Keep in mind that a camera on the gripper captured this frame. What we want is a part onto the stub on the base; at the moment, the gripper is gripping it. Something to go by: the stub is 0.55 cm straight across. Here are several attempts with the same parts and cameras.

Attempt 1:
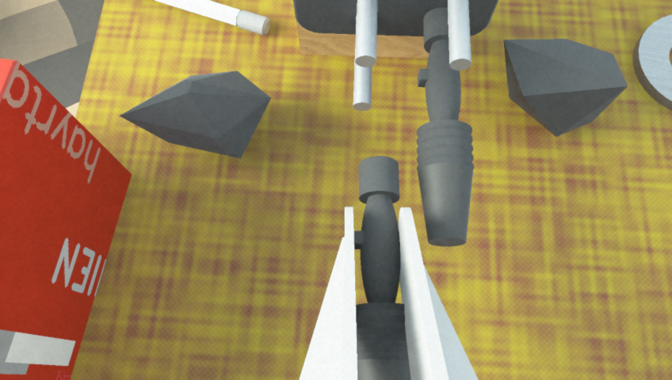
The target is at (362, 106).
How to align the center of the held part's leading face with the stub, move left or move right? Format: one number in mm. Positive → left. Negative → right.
5.1
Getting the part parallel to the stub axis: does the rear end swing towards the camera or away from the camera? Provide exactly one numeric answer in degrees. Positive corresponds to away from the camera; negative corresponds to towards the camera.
3
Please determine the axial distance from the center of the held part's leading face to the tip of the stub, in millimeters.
19.9

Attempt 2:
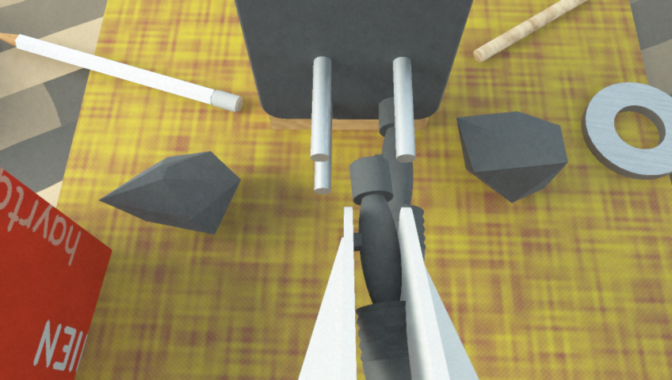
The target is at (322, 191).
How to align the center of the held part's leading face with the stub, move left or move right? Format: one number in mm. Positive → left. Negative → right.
13.8
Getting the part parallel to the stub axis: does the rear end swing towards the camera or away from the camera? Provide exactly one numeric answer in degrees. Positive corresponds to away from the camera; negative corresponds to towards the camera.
0
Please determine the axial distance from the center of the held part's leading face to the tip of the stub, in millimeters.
2.2

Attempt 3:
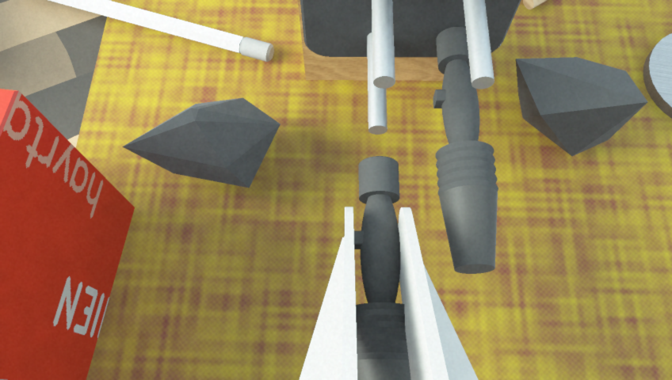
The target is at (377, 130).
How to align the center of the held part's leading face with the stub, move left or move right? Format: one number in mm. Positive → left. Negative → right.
0.0
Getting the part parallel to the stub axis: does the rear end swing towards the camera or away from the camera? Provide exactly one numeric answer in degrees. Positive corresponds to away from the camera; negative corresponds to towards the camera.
0
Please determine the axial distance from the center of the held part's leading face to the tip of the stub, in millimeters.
10.9

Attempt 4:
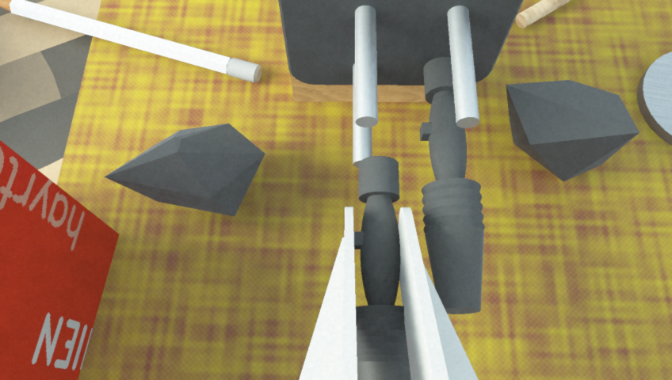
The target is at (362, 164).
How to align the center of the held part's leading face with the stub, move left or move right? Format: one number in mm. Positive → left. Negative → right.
4.4
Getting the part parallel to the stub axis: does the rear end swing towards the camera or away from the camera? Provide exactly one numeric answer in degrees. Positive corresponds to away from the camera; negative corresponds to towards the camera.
-2
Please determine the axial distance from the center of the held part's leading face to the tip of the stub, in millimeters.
0.3

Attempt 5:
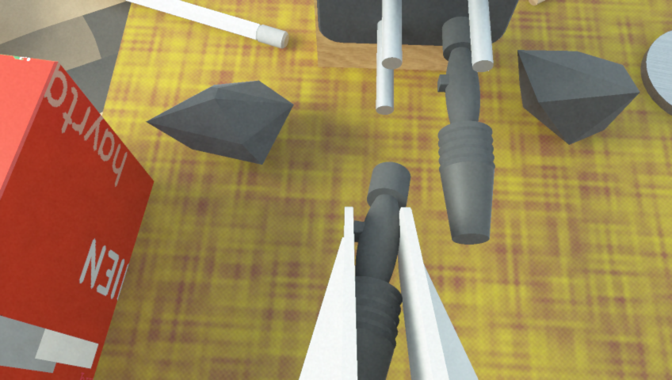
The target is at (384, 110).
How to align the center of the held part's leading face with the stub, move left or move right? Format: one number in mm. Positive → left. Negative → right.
2.1
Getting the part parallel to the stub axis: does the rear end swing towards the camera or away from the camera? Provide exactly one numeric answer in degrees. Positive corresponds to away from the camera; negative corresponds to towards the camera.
19
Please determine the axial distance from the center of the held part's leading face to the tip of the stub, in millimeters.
22.8

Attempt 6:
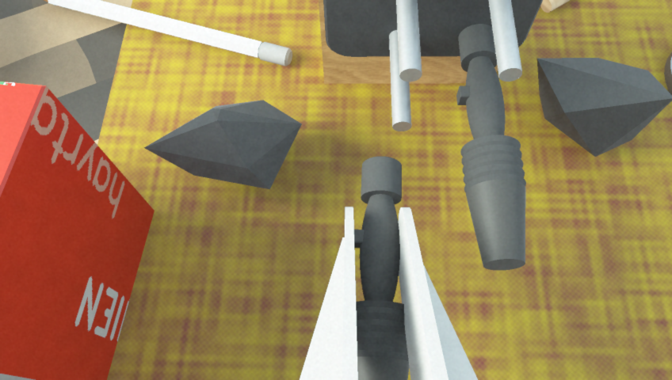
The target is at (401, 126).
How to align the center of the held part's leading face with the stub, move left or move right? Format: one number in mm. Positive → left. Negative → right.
-6.0
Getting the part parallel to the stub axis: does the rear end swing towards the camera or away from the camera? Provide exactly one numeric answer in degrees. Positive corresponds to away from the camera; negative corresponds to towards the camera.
0
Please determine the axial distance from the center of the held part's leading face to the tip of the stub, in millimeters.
11.2
